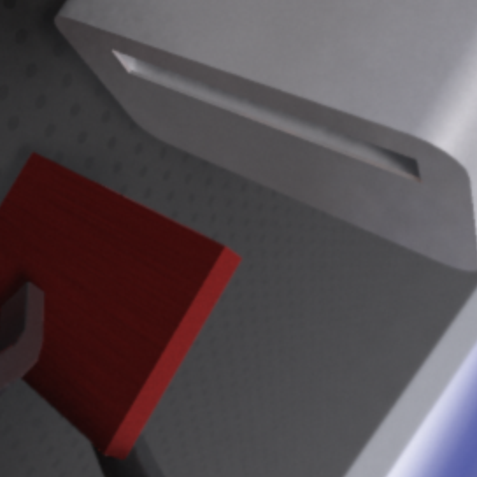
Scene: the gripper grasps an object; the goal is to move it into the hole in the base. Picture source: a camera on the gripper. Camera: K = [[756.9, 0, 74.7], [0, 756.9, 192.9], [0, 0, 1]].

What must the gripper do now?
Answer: Tilt the object's back end 3.6° to the near side, pivoting on its leading end. Roll it 10.5° clockwise, as seen from its back end. Shift the object 11.5 mm right and 21.4 mm to the near side. Then push it straight in.
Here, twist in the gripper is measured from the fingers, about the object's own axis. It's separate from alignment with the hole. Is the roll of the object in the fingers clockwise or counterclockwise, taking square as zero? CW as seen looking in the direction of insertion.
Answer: clockwise
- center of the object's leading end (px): (124, 197)
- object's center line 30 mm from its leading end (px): (51, 319)
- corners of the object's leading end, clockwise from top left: (32, 150), (225, 245), (242, 257), (49, 162)
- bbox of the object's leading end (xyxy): [32, 150, 242, 257]
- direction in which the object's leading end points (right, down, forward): [0.51, -0.86, 0.05]
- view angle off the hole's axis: 71.4°
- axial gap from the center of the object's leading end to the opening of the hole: 23.6 mm
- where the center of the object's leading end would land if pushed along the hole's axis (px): (182, 106)
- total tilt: 4.1°
